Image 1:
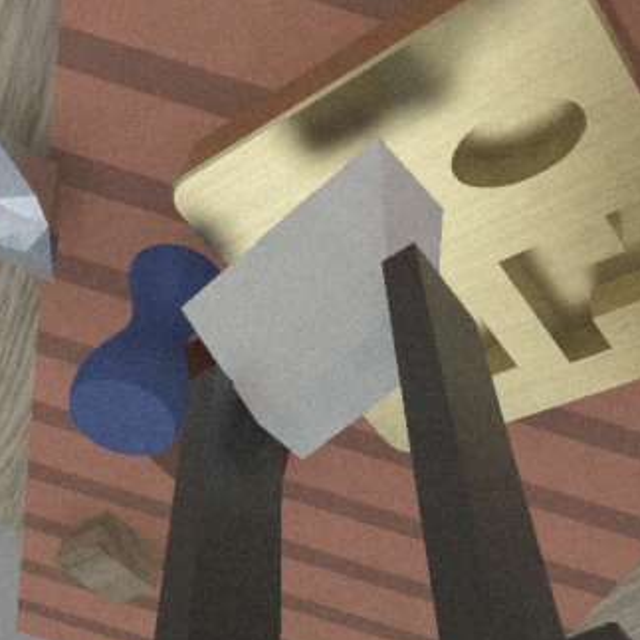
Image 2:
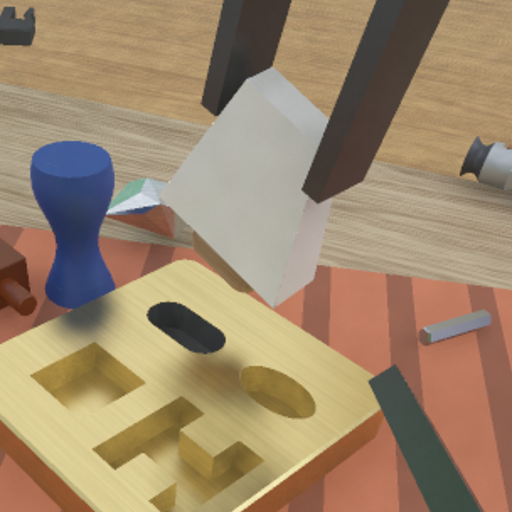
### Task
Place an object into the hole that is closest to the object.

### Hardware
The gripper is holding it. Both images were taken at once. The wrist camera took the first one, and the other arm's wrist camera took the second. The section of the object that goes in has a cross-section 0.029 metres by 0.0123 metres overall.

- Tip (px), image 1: (303, 235)
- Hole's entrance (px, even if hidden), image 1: (347, 230)
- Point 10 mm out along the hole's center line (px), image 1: (341, 256)
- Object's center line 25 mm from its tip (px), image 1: (318, 293)
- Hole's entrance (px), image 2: (185, 326)
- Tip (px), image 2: (225, 262)
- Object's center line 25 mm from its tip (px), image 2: (252, 204)
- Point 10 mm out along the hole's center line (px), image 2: (187, 302)
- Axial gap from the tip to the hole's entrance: 20.4 mm
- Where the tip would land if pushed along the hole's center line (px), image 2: (218, 313)
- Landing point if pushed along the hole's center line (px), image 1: (318, 181)
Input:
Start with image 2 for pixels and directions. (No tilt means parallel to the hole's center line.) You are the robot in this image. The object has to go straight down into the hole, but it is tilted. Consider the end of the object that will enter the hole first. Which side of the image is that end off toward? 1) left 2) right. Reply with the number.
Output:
1
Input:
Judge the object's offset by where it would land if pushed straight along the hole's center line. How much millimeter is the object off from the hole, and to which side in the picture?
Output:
11.2 mm to the right
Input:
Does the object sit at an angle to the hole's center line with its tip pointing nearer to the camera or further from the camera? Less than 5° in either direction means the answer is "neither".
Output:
Further
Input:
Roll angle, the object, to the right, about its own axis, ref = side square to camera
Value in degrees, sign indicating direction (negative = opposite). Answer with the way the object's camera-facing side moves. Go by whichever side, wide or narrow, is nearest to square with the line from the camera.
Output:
-25
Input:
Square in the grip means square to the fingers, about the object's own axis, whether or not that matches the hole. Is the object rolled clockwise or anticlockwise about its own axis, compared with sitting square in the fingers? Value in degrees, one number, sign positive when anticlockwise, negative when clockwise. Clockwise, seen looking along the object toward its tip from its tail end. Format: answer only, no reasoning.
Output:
5
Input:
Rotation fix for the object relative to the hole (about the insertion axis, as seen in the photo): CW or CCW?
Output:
CW
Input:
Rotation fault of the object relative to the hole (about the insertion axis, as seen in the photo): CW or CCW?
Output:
CCW
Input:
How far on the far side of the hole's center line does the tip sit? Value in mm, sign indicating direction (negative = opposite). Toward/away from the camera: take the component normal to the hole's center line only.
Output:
9.3
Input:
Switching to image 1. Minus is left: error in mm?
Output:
-9.3 mm
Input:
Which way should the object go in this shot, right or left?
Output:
It should go right.
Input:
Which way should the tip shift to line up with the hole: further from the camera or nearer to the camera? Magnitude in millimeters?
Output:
11.2 mm further
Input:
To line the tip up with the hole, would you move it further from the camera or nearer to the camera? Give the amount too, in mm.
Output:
11.2 mm further
